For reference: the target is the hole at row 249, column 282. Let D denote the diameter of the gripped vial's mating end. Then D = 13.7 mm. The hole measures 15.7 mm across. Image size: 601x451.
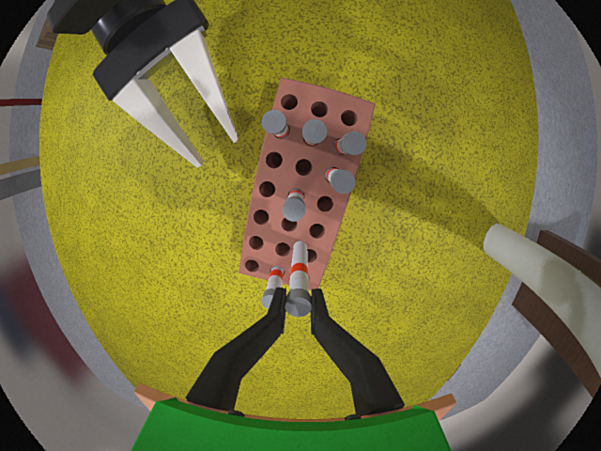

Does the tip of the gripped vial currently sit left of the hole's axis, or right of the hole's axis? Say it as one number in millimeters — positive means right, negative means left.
17.3

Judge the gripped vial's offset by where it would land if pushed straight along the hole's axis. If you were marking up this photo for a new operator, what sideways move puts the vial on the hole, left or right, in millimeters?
Left, 17.3 mm

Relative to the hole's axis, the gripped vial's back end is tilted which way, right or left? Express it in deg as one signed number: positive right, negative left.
0

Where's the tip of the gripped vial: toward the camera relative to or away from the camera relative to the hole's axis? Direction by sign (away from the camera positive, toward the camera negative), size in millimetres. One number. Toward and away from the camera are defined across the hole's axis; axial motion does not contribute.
-5.5

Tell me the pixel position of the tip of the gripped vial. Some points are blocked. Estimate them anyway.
(300, 246)

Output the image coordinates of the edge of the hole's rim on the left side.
(275, 248)

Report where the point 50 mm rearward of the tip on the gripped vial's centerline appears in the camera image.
(299, 272)

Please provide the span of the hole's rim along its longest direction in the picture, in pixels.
15 px

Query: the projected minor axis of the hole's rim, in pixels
14 px

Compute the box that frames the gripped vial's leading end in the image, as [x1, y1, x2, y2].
[294, 241, 306, 252]

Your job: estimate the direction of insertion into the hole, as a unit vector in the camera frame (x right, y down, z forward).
[0.01, -0.32, 0.95]

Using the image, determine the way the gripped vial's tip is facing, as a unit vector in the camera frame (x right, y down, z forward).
[0.01, -0.32, 0.95]

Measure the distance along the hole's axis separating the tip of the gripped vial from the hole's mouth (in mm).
0.1 mm

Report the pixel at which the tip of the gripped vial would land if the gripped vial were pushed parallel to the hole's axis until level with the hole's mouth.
(300, 246)

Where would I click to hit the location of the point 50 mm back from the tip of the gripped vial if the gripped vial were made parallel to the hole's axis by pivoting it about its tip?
(299, 272)
